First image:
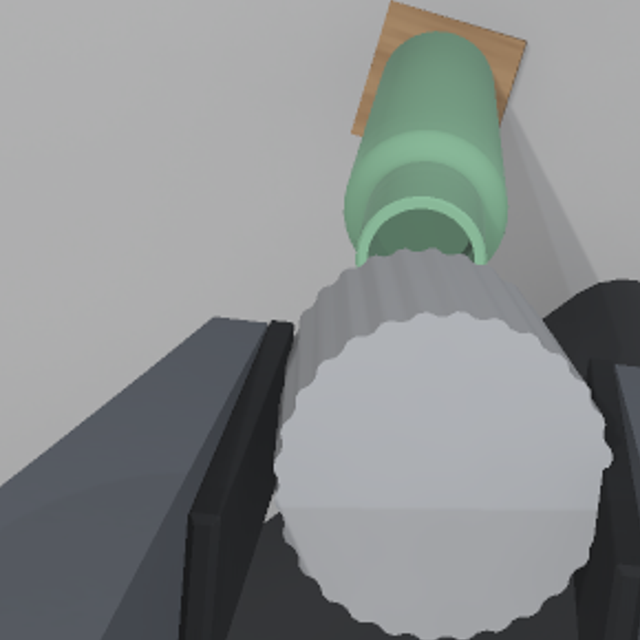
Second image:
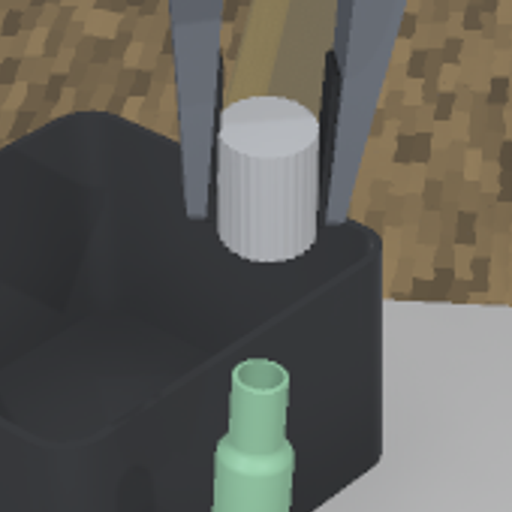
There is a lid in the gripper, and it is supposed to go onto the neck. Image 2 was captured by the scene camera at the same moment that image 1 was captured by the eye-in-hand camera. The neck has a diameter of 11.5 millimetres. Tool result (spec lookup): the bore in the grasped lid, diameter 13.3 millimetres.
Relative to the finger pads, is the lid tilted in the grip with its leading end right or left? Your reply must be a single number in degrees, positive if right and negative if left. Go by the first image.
-5

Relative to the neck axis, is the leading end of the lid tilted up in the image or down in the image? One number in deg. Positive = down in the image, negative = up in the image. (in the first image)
+6

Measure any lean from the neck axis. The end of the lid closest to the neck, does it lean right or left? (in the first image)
It leans left.

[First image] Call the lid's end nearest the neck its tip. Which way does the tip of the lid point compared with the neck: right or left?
Left
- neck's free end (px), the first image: [420, 260]
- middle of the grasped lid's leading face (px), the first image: [419, 383]
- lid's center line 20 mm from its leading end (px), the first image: [440, 462]
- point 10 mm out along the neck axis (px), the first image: [417, 291]
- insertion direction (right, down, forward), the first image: [0.02, -0.24, 0.97]
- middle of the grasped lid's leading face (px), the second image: [267, 230]
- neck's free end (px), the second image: [260, 375]
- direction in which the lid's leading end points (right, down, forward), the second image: [-0.06, 0.60, 0.80]
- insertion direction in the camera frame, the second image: [-0.11, 0.69, 0.72]
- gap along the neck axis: 33.5 mm
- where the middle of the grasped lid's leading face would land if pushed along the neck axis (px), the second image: [257, 376]
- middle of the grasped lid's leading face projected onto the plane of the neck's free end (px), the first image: [429, 259]

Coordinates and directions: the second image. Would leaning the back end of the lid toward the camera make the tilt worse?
Yes

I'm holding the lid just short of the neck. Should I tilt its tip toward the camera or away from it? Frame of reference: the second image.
Toward the camera.
